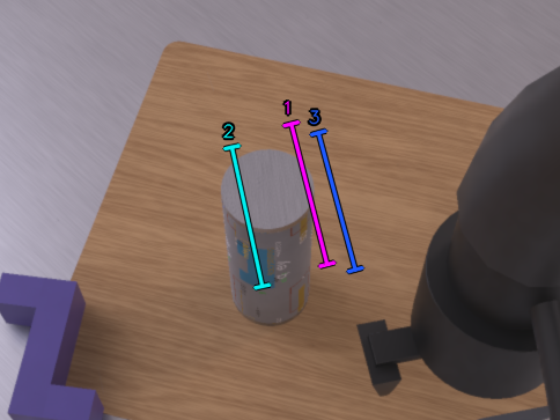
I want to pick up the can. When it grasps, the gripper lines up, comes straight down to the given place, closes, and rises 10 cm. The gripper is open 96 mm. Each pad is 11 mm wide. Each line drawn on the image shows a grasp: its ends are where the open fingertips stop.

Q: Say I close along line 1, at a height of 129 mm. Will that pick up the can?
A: No.
